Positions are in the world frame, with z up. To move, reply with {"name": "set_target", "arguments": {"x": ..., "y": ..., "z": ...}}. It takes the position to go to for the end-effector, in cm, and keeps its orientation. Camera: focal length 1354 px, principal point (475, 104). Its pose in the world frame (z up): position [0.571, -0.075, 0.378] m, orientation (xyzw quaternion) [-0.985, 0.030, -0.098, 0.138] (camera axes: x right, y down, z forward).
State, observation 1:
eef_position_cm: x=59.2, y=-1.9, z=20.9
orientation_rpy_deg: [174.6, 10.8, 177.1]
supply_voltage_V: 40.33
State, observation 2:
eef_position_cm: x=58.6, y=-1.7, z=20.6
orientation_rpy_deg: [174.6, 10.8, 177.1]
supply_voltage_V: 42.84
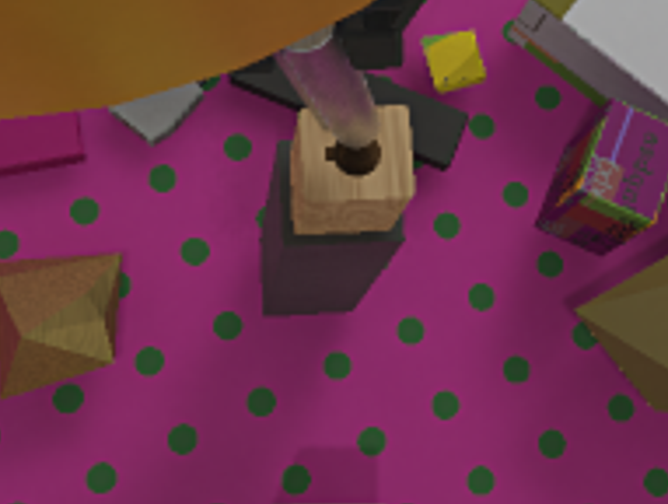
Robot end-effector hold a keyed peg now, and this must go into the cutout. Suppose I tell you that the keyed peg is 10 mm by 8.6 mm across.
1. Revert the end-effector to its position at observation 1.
{"name": "set_target", "arguments": {"x": 59.2, "y": -1.9, "z": 20.9}}

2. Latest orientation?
[174.6, 10.8, 177.1]

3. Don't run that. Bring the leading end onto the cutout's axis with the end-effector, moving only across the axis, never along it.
{"name": "set_target", "arguments": {"x": 58.7, "y": -2.0, "z": 20.6}}

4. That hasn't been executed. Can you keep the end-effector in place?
{"name": "set_target", "arguments": {"x": 58.6, "y": -1.7, "z": 20.6}}
